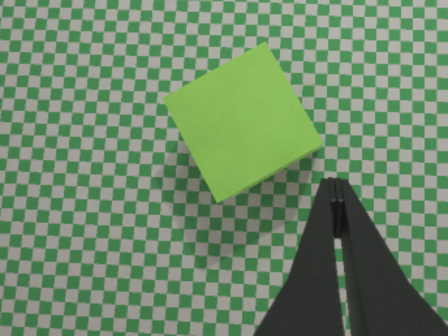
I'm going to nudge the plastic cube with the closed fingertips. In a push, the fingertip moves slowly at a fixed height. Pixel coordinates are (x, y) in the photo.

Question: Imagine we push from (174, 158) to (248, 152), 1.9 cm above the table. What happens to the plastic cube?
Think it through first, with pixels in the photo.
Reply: In the photo, it goes mostly right.
The center of mass is at (250, 126).
The push's line passes below the center of mass.
Pushing right, below the center of mass, turns it counterclockwise.
Answer: It slides, and turns counterclockwise by about 20° (seen from above).
